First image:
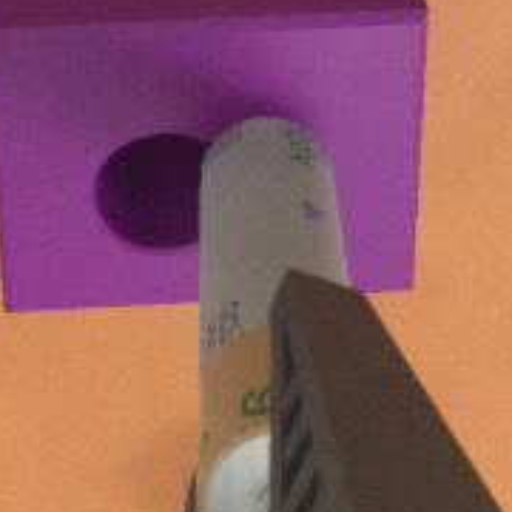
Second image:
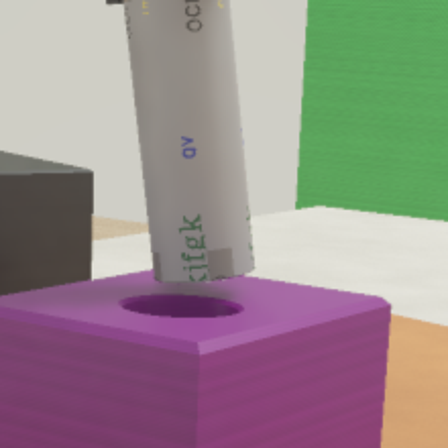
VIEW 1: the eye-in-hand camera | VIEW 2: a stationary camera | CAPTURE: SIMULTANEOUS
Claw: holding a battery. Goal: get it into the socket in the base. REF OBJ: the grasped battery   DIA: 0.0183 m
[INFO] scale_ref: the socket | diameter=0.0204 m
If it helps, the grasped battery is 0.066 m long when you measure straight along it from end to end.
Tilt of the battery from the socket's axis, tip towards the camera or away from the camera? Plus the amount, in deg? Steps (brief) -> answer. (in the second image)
If it were straight, the battery would be seen about 81° from end-on
It's seen about 82° from end-on
Its back end leans 82 - 81 = 1° away from the camera, so its tip points towards the camera
Answer: Towards, 1 degree

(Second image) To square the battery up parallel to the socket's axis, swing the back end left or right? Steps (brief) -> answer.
Tip at (204, 275)
30 mm back along its center line: (187, 104)
If it were straight, that would be at (212, 104)
The difference has a component of 24.7 px left
At about 5.72 px/mm, that's 24.7 / 5.72 = 4.3 mm
Its back end leans asin(4.3 / 30) = 8° that way, so its tip points right
Answer: Right

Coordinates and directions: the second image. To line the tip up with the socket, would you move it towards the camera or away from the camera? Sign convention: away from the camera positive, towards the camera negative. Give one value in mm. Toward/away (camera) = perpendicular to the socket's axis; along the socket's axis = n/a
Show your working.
The second image: tip at (204, 275), socket at (181, 305)
The first image: tip at (266, 174), socket at (165, 195)
Let g be the gap along the axis, d the offset away from the second image's camera, and s the offset to the right in the second image
s ≈ 4.0 mm
In the second image it looks 5.6 mm out along the axis: 0.98 g + 0.18 d = 5.6
In the first image it looks 14.4 mm across the axis (right is positive): 0.84 d + 0.55 s = 14.4
Solving: g = 3.0 mm, d = 14.5 mm
Answer: -14.5

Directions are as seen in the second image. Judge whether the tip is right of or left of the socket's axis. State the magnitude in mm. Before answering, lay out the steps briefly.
Tip at (204, 275), socket at (181, 305)
Gap along the axis ≈ 3.0 mm
Pushed straight in, it lands at (204, 292)
Its miss has a component of 22.6 px right
Scale that way ≈ 5.68 px/mm
Offset = 22.6 / 5.68 = 4.0 mm
Answer: Right, 4.0 mm
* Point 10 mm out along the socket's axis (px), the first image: (168, 240)
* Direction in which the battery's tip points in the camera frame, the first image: [0.01, -0.30, 0.95]
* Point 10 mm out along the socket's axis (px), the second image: (183, 247)
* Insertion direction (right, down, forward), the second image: [-0.05, 0.96, 0.29]
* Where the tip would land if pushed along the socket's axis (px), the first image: (264, 161)

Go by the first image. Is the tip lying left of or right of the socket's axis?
Right

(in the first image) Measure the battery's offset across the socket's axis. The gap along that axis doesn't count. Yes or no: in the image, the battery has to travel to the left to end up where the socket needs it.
Yes
